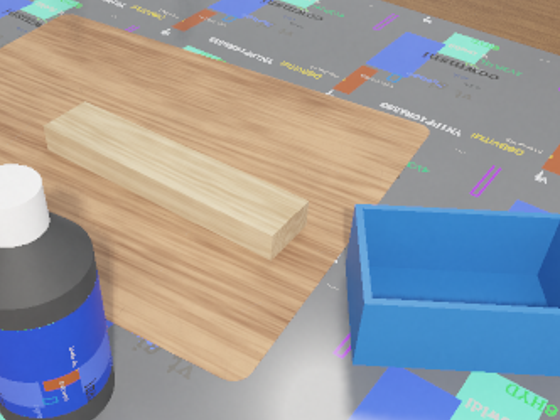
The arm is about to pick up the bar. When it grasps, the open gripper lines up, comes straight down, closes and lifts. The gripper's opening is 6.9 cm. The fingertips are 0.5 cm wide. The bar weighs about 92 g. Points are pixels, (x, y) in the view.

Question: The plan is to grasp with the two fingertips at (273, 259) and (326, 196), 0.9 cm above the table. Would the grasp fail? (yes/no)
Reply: yes
